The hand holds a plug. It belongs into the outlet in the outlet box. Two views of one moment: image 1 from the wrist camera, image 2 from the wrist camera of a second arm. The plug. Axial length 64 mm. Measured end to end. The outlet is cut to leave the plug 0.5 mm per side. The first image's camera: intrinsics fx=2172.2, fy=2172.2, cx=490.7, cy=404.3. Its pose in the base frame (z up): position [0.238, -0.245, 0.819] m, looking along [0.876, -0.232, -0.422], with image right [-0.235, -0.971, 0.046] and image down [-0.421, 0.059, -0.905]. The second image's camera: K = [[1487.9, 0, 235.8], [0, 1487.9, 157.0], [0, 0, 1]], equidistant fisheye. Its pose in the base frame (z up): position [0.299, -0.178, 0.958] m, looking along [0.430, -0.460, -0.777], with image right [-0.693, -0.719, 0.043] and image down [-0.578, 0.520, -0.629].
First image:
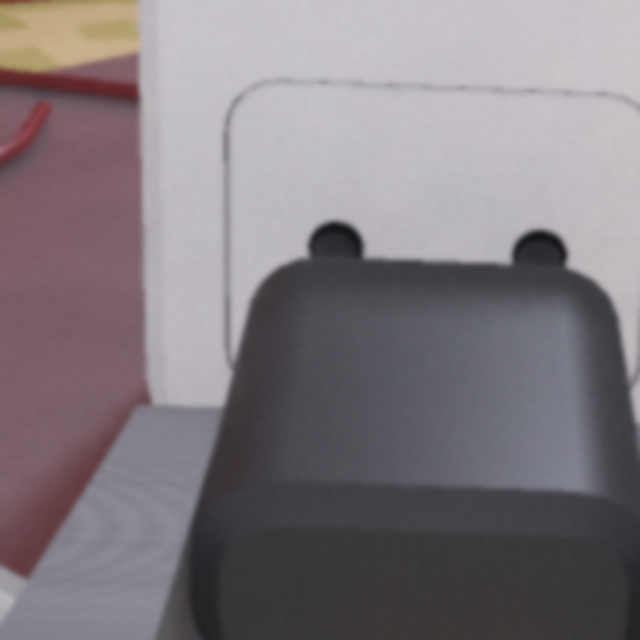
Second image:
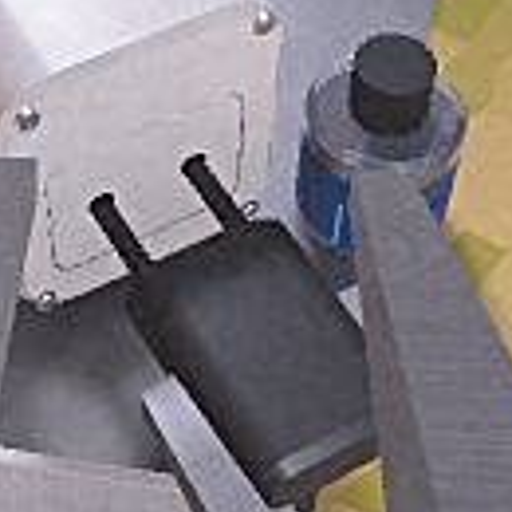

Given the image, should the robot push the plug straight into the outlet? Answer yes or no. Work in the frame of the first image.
Yes. It's lined up and straight, so slide it straight in.
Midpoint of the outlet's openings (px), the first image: [438, 251]
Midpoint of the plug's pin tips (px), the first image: [436, 256]
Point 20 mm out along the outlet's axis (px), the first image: [434, 336]
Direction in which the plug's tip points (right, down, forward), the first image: [-0.01, -0.42, 0.91]
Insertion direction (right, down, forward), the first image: [-0.01, -0.42, 0.91]
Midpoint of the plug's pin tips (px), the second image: [147, 186]
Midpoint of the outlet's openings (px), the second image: [147, 183]
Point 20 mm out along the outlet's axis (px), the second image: [203, 263]
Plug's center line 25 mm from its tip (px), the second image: [217, 286]
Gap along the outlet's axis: 0.2 mm
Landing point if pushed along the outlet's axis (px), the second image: [147, 185]
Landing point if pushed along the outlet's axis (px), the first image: [436, 255]

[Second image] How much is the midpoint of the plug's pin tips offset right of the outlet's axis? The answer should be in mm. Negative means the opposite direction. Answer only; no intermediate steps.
-0.3
